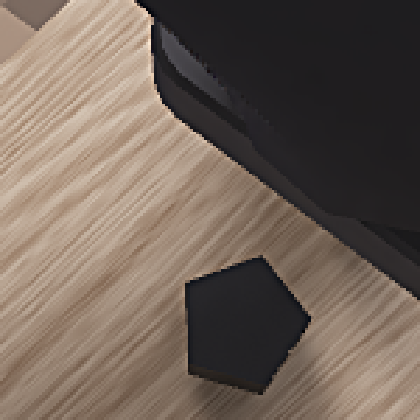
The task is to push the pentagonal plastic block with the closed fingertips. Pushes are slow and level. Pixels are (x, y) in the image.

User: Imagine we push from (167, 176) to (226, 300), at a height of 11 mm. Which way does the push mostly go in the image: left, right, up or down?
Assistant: down

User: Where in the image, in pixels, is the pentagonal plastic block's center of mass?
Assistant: (241, 327)

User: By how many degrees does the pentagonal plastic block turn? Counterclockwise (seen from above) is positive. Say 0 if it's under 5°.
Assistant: 0
